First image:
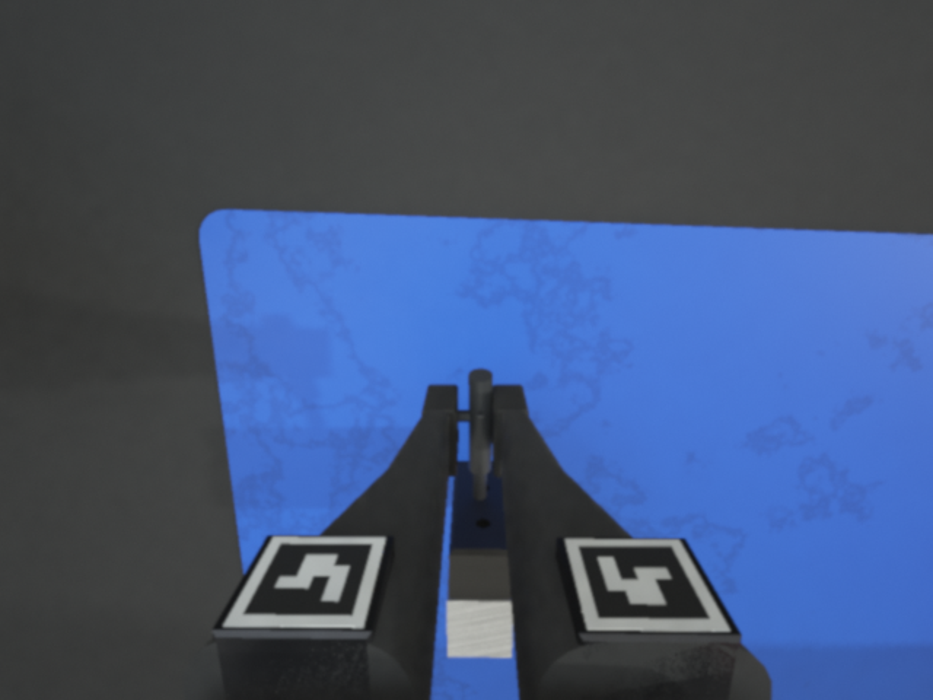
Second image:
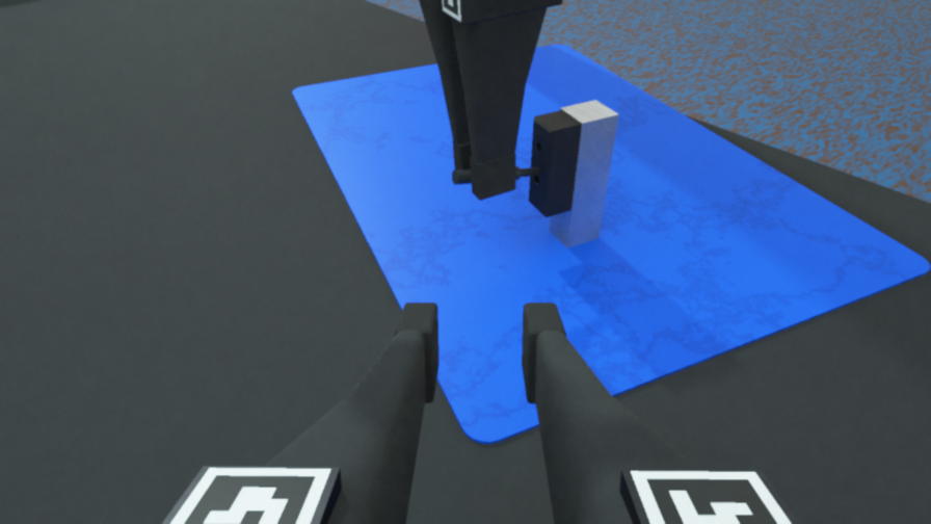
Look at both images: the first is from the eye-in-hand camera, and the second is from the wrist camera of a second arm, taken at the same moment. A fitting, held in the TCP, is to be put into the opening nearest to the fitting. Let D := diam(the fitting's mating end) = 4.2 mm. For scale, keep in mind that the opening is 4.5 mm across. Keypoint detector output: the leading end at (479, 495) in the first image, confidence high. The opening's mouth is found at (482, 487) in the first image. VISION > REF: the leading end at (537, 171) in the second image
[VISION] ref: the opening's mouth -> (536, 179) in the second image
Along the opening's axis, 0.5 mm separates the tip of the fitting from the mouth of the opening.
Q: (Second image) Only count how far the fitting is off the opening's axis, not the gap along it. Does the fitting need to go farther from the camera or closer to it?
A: Farther from the camera, by 4 mm.

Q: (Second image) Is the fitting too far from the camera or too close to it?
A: Too close to the camera, by 4 mm.

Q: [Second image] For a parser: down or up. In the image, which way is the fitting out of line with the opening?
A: up

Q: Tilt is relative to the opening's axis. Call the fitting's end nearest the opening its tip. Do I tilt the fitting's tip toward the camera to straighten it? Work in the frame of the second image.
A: Yes.

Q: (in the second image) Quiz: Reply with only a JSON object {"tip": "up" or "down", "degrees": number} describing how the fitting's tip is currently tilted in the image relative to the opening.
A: {"tip": "down", "degrees": 9}

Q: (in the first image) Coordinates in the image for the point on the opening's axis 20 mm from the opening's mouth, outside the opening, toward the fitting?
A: (482, 433)

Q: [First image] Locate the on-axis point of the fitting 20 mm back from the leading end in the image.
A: (480, 446)

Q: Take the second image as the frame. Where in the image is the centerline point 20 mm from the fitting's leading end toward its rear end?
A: (502, 174)

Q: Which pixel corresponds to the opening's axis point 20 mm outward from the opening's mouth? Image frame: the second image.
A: (501, 189)

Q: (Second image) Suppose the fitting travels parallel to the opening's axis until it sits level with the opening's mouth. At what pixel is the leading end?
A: (538, 171)

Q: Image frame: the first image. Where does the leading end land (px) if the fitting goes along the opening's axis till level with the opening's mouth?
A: (479, 497)

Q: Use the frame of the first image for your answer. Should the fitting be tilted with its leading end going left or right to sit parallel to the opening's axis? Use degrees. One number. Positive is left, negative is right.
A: 0

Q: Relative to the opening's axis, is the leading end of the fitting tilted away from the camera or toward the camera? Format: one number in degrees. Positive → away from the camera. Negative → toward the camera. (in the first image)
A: 11
